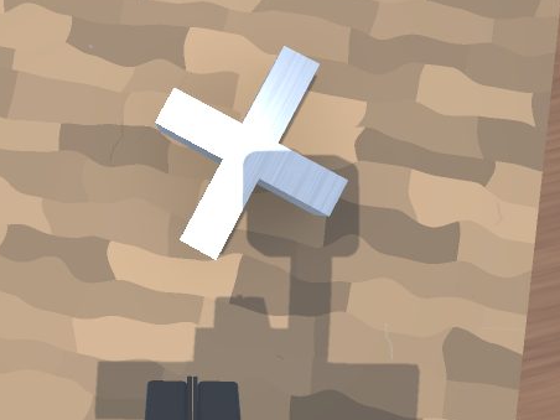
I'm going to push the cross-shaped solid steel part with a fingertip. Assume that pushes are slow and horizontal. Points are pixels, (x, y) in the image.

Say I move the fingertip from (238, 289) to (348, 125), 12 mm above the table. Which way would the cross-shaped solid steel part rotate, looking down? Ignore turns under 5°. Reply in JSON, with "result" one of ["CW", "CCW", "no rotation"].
{"result": "CCW"}
